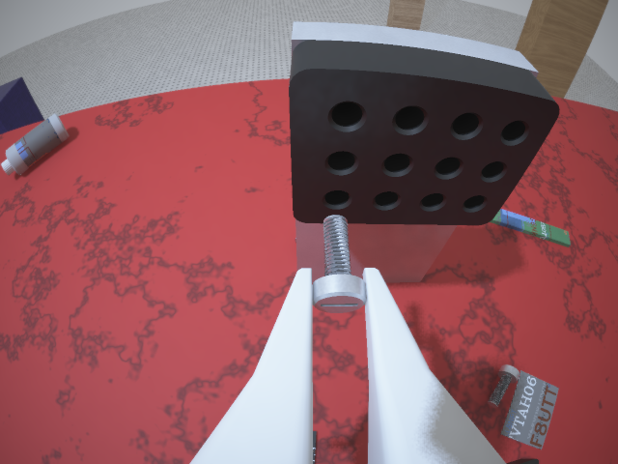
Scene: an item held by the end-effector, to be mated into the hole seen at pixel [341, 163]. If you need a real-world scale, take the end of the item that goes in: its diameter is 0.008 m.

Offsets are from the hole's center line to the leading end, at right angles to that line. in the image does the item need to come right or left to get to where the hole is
right

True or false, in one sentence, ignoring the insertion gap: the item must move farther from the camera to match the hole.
False, it must not move farther from the camera.
